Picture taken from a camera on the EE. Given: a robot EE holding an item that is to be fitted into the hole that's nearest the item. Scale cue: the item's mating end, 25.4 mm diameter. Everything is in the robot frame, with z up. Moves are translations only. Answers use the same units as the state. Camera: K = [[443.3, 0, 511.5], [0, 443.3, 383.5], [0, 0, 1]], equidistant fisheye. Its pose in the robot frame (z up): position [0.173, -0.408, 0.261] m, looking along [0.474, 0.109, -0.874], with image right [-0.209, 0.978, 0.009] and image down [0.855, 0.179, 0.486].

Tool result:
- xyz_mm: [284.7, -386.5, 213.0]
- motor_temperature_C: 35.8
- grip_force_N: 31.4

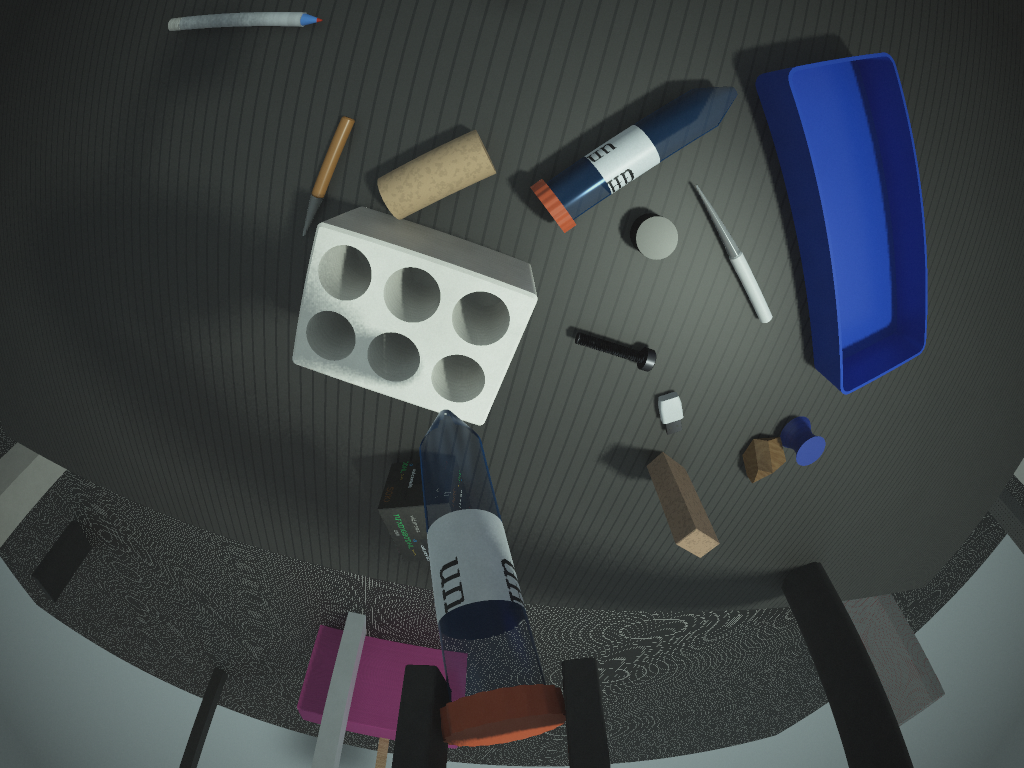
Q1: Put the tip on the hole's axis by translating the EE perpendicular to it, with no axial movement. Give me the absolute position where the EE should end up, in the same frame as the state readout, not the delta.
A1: [285.2, -384.3, 213.0]
